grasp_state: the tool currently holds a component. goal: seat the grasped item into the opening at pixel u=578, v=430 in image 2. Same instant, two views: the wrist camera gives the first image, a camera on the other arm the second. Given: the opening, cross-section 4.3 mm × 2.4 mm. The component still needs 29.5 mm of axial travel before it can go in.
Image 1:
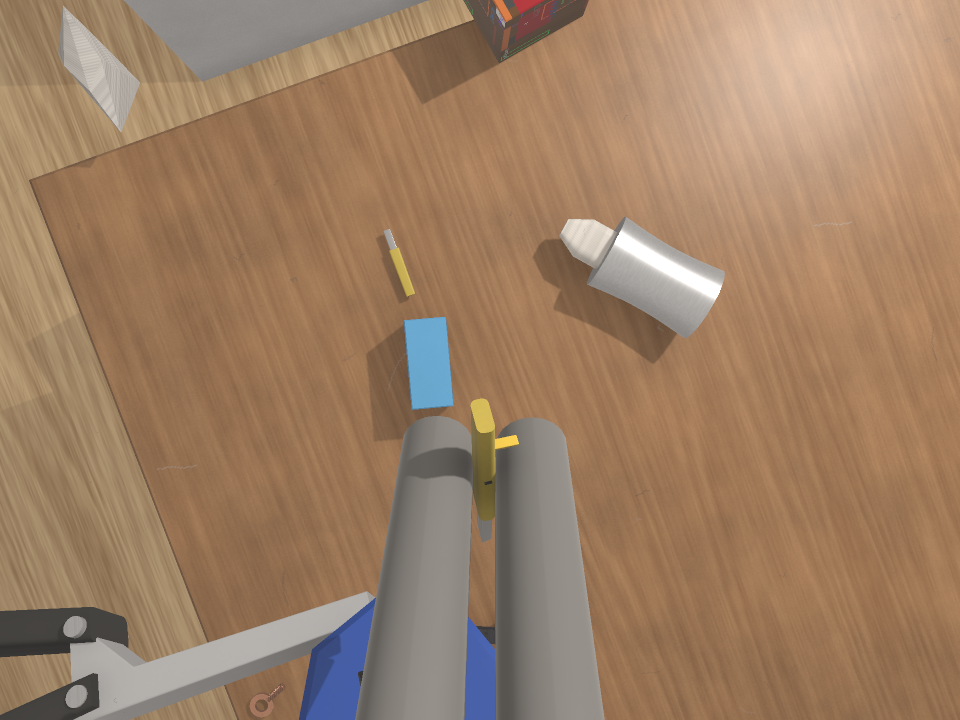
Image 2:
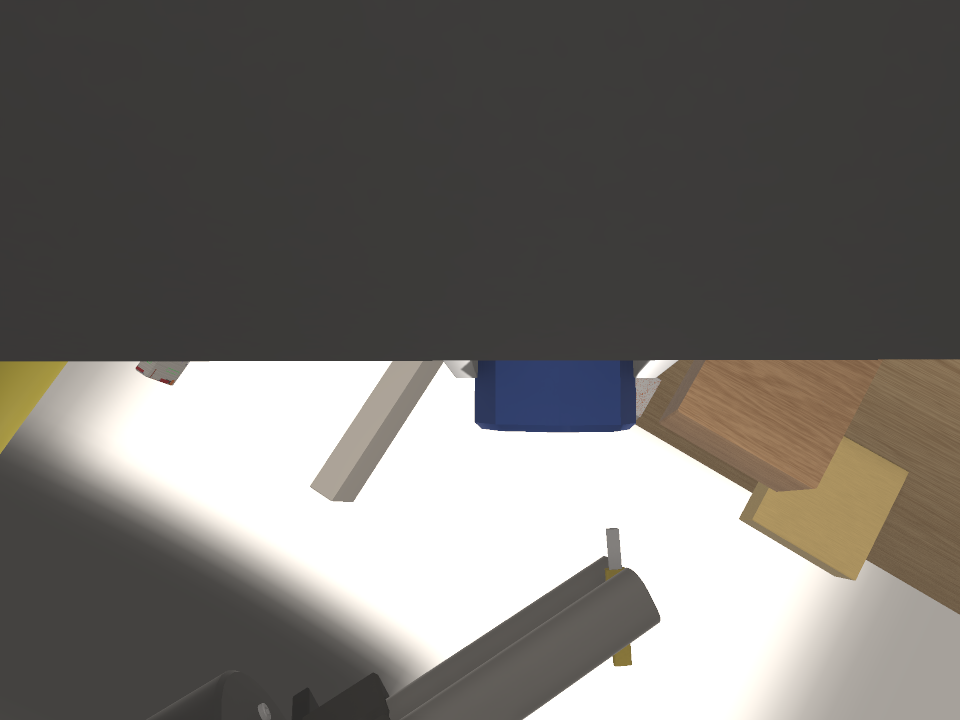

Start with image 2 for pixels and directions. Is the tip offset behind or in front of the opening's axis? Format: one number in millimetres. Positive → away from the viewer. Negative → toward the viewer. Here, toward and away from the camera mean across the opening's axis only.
29
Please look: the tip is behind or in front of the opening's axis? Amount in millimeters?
29 mm behind
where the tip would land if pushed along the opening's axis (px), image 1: (483, 578)
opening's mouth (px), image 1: (365, 681)
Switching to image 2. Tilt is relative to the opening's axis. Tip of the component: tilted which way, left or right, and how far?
4° to the left
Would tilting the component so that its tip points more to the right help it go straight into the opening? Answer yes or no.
yes
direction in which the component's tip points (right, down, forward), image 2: [-0.07, -1.00, 0.06]
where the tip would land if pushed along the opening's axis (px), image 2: (610, 426)
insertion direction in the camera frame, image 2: [0.00, -1.00, 0.07]
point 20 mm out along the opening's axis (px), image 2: (578, 510)
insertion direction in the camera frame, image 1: [0.00, 0.52, 0.85]
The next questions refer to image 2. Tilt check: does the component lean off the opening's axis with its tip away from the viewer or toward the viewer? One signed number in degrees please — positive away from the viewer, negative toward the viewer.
-1
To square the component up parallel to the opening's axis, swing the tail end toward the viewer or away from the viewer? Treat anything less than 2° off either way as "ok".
ok
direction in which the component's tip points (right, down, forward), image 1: [0.01, 0.58, 0.82]
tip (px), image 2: (611, 528)
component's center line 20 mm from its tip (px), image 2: (617, 599)
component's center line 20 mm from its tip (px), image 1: (483, 478)
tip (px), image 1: (484, 531)
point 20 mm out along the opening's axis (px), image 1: (350, 663)
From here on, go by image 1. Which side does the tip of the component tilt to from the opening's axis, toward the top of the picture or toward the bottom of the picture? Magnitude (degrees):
4° down
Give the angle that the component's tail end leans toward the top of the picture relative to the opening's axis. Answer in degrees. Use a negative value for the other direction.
4
